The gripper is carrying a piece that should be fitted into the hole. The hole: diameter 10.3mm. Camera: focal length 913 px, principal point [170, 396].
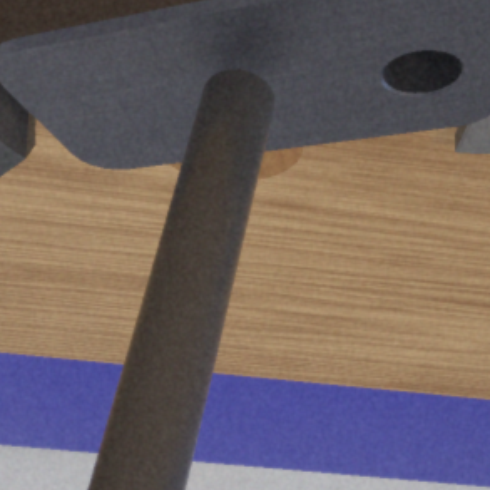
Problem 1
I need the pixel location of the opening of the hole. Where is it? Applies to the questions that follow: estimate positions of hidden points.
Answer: [422, 74]
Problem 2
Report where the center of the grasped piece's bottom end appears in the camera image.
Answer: [238, 99]
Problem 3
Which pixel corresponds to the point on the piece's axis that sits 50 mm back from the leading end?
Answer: [155, 418]
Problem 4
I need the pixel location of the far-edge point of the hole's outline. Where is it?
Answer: [417, 95]
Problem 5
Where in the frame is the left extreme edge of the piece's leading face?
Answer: [202, 97]
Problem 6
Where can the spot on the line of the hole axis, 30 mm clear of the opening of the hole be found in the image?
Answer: [420, 286]
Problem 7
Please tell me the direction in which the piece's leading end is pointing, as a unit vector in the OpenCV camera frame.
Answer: [0.22, -0.86, 0.47]
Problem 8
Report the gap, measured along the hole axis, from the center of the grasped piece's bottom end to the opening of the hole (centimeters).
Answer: 0.40 cm
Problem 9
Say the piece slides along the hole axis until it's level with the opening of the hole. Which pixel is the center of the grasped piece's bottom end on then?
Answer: [240, 73]
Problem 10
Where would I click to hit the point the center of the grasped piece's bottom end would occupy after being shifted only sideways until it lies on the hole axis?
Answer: [421, 101]
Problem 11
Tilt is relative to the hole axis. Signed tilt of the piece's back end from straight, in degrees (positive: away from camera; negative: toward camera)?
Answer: -16.9°
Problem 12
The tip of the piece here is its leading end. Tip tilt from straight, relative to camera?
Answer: 16.9° away from the camera.
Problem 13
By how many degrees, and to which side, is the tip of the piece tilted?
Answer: 6.4° to the right
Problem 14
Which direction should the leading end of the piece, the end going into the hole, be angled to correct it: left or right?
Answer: left
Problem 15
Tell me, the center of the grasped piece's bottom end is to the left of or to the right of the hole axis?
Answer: Left
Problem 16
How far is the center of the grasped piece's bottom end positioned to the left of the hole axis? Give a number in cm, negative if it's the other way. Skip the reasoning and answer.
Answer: 2.43
